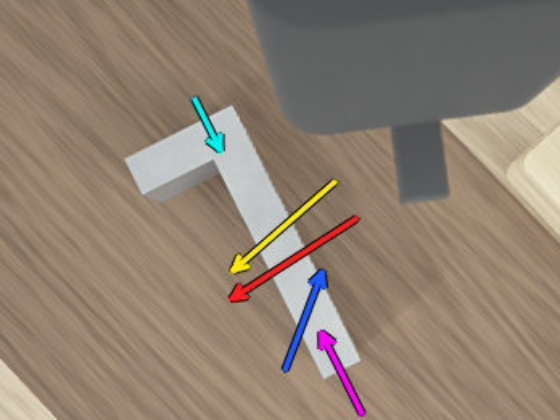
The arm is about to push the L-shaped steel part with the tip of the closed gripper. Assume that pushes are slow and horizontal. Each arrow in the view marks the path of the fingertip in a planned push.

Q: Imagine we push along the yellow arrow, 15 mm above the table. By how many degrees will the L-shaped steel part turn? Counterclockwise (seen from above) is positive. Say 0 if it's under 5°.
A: -31
